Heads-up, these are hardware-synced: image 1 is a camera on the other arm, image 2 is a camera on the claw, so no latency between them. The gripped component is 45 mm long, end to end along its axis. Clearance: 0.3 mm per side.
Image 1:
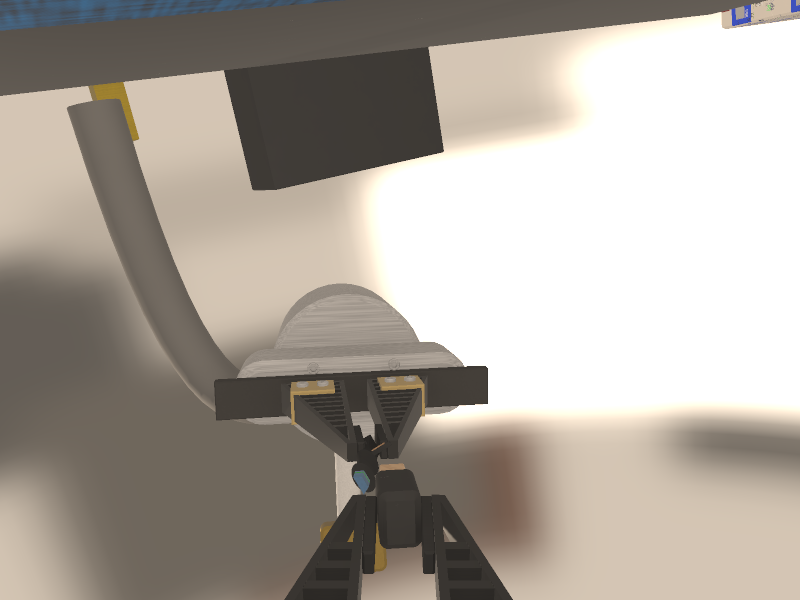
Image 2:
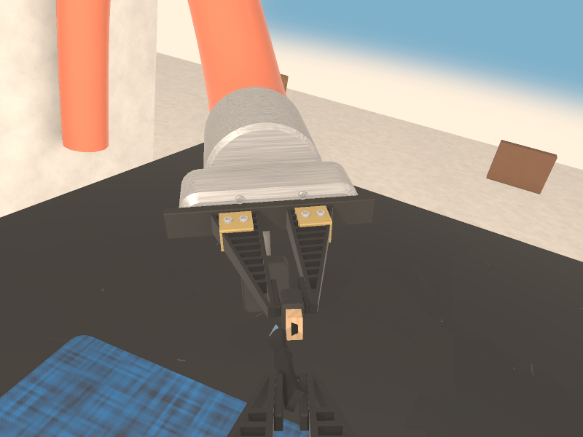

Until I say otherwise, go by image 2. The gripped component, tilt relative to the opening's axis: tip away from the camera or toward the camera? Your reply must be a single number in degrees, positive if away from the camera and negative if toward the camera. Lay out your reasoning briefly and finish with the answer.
If it were straight, the gripped component would be seen about 30° from end-on
It's seen about 26° from end-on
Its back end leans 30 - 26 = 4° toward the camera, so its tip points away from the camera
Final answer: 4

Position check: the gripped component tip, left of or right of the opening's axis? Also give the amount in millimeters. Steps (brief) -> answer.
Tip at (274, 330), opening at (294, 329)
Gap along the axis ≈ 1.1 mm
Pushed straight in, it lands at (274, 329)
Its miss has a component of 19.8 px left
Scale that way ≈ 2.62 px/mm
Offset = 19.8 / 2.62 = 7.6 mm
Final answer: Left, 7.6 mm

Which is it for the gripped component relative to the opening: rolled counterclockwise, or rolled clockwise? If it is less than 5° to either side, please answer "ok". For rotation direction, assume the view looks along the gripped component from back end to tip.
Clockwise

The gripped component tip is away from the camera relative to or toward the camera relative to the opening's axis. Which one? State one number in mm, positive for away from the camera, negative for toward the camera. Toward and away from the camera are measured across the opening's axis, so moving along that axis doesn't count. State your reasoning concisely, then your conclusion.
Tip at (274, 330), opening at (294, 329)
Gap along the axis ≈ 1.1 mm
Pushed straight in, it lands at (274, 329)
Its miss has a component of 1.8 px toward the camera
Scale that way ≈ 2.33 px/mm
Offset = 1.8 / 2.33 = 0.8 mm
Final answer: -0.8

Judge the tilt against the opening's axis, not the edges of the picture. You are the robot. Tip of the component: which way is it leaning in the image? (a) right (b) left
b

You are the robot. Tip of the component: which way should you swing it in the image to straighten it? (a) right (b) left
a
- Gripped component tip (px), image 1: (361, 484)
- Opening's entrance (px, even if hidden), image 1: (392, 482)
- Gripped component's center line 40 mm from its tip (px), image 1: (371, 449)
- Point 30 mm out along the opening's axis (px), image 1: (384, 447)
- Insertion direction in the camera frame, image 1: [0.09, 0.07, -0.99]
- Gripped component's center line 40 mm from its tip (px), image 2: (291, 390)
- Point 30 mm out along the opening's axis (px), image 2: (301, 377)
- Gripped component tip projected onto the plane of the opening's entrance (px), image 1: (362, 485)

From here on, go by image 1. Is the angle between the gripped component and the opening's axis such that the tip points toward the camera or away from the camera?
Toward

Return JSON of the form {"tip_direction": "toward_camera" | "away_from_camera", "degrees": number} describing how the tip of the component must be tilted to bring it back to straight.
{"tip_direction": "away_from_camera", "degrees": 5}

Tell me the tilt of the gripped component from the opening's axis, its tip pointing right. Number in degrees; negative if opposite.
-5
